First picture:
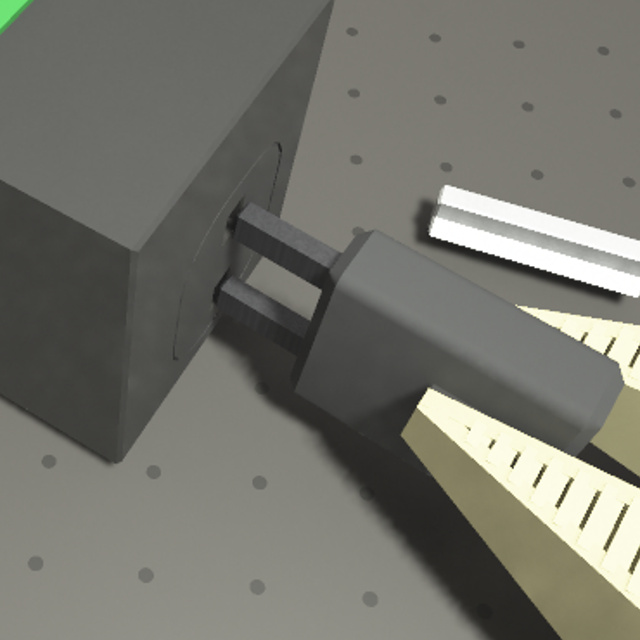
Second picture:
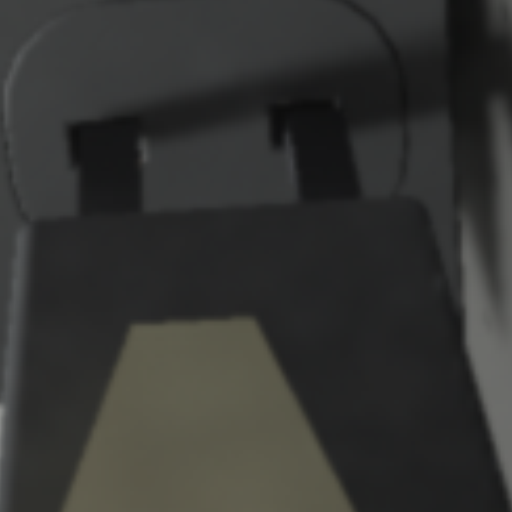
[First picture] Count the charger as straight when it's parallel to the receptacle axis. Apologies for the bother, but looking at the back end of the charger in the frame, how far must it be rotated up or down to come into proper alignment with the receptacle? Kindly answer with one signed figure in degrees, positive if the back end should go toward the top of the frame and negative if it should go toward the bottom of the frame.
+3°
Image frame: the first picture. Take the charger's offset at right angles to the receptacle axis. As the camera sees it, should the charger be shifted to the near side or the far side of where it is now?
the near side
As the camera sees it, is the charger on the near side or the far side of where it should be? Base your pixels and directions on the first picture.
the far side
